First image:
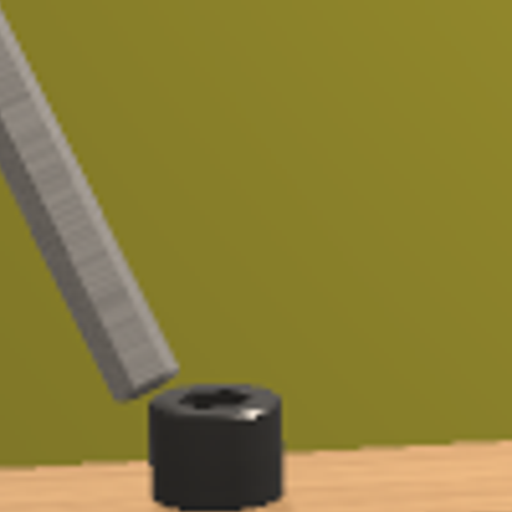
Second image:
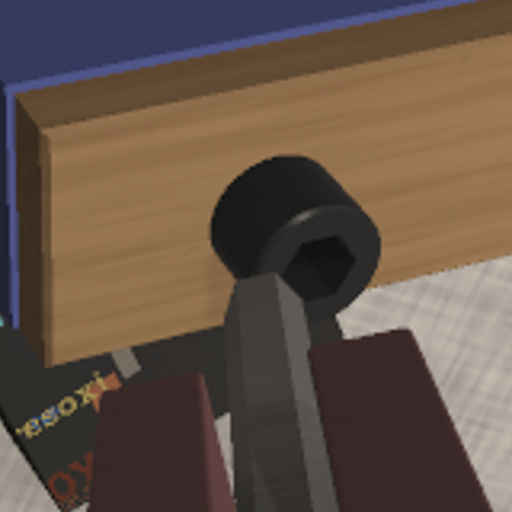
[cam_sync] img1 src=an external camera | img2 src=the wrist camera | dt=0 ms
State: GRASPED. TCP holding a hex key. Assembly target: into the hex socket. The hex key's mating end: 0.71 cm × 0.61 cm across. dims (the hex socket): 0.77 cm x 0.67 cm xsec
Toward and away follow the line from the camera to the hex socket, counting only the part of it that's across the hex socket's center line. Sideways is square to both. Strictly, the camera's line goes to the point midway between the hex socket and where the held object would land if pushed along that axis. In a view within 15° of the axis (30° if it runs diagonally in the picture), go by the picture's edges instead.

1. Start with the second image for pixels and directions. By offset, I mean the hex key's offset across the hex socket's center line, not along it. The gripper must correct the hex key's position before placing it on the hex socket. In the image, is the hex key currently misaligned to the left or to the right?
To the left

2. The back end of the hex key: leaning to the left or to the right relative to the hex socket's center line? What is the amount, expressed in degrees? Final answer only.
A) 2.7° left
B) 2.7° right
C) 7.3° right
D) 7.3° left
D

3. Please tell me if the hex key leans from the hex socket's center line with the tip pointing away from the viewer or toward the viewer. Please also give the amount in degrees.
30.9° away

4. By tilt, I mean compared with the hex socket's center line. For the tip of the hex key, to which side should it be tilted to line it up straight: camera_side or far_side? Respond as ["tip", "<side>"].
["tip", "camera_side"]

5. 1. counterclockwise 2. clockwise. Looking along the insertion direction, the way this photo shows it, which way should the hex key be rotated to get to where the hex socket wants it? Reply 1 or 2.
2

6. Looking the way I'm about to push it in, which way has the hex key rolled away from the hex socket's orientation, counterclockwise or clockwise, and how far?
Counterclockwise, 10.0°.
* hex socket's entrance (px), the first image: (214, 399)
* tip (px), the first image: (148, 388)
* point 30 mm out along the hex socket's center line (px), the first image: (202, 87)
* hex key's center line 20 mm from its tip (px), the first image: (56, 202)
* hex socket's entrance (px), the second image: (318, 269)
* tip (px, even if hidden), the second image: (262, 307)
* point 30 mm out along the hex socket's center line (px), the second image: (491, 472)
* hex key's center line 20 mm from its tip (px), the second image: (271, 374)
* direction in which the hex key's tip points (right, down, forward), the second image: [0.07, -0.22, 0.97]
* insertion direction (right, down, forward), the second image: [-0.35, -0.51, 0.79]
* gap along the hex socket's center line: 2 mm
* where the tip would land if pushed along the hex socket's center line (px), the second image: (254, 296)
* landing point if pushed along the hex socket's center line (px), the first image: (149, 406)

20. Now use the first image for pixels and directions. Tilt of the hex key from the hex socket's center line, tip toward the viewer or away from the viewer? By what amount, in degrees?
21.2° toward

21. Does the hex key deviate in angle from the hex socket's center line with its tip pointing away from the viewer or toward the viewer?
toward

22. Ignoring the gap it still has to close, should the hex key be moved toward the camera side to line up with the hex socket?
No

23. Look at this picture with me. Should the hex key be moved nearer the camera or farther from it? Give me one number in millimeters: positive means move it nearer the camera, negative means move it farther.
-2 mm
